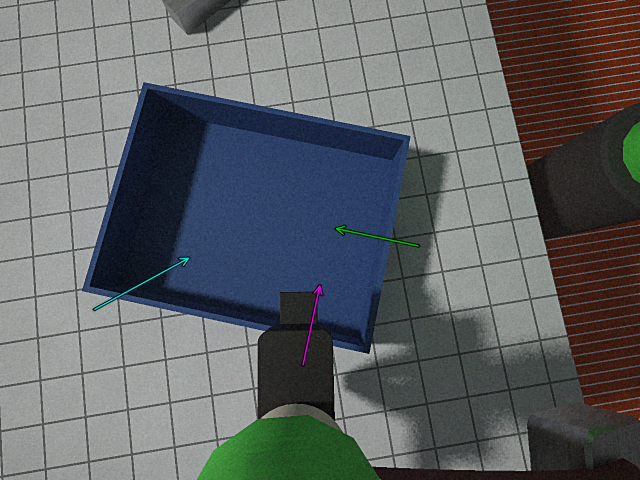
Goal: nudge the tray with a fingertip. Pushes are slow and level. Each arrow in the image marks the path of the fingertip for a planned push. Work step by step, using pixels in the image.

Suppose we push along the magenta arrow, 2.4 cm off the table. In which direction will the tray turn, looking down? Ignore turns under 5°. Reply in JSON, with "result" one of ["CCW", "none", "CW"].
Center of mass: (258, 219)
Path: (302, 365) to (319, 286)
Looking along the push, its line passes 5.7 cm right of the center of mass.
Pushing on the right turns it counterclockwise.
Answer: {"result": "CCW"}
